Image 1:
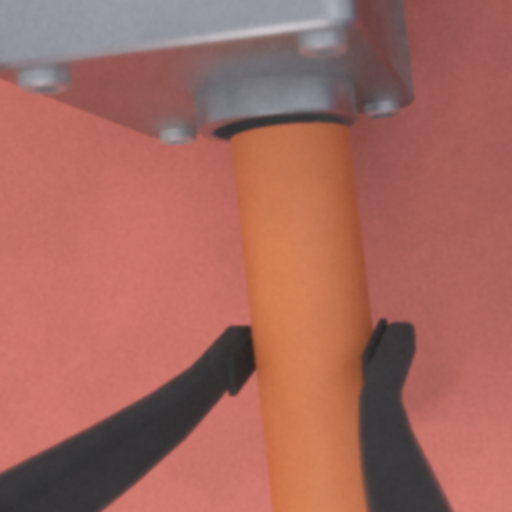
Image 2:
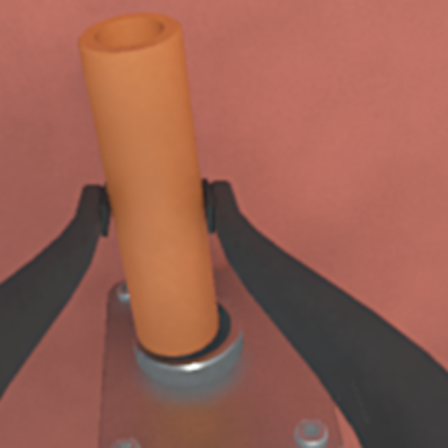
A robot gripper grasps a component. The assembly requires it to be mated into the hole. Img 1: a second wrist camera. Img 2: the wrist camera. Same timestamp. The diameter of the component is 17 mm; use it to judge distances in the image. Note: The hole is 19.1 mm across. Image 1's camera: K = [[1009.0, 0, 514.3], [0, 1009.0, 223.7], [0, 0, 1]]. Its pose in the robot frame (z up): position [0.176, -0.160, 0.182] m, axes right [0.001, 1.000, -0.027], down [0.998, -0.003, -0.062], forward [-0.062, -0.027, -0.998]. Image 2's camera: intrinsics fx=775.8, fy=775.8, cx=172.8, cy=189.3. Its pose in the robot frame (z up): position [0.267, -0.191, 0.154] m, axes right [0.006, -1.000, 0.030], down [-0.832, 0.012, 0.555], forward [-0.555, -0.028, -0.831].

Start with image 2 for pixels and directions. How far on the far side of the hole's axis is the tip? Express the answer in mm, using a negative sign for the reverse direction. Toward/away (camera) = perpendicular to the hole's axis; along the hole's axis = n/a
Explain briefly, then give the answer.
Image 2: tip at (177, 325), hole at (186, 326)
Image 1: tip at (290, 134), hole at (279, 128)
Let g be the gap along the axis, d the offset away from image 2's camera, and s the offset to the right in image 2
s ≈ -1.7 mm
In image 2 it looks 0.5 mm out along the axis: 0.72 g + 0.69 d + 0.01 s = 0.5
In image 1 it looks 1.1 mm out along the axis: 0.98 g + 0.17 d + 0.06 s = 1.1
Solving: g = 1.3 mm, d = -0.6 mm
Answer: -0.6

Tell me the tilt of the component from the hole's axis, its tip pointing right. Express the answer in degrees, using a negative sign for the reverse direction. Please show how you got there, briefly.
Tip at (177, 325)
50 mm back along its center line: (142, 113)
If it were straight, that would be at (143, 113)
The difference has a component of 0.8 px left
At about 5.84 px/mm, that's 0.8 / 5.84 = 0.1 mm
Its back end leans asin(0.1 / 50) = 0° that way
Answer: 0

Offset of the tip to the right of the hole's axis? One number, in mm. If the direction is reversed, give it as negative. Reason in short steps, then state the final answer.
Tip at (177, 325), hole at (186, 326)
Gap along the axis ≈ 1.3 mm
Pushed straight in, it lands at (178, 329)
Its miss has a component of 8.3 px left
Scale that way ≈ 4.8 px/mm
Offset = 8.3 / 4.8 = 1.7 mm
Answer: -1.7
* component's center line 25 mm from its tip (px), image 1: (310, 304)
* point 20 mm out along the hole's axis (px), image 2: (174, 251)
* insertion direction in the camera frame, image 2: [0.12, 0.82, 0.55]
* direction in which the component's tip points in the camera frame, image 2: [0.12, 0.82, 0.55]
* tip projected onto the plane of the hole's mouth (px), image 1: (289, 126)
